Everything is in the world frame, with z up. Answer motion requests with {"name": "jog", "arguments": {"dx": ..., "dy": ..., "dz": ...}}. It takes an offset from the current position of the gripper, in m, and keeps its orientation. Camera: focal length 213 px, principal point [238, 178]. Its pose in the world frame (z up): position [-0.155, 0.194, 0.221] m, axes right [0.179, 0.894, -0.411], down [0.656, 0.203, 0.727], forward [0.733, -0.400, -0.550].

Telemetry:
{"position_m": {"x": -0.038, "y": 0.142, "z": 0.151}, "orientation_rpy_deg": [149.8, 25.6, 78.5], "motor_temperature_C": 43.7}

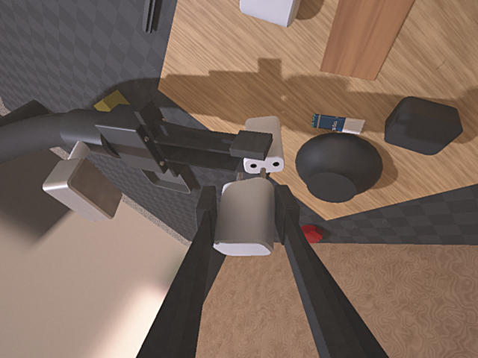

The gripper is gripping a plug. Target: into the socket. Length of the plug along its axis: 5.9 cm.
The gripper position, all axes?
{"x": -0.038, "y": 0.142, "z": 0.151}
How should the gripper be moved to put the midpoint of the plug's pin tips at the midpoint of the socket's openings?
{"name": "jog", "arguments": {"dx": 0.013, "dy": 0.002, "dz": -0.021}}
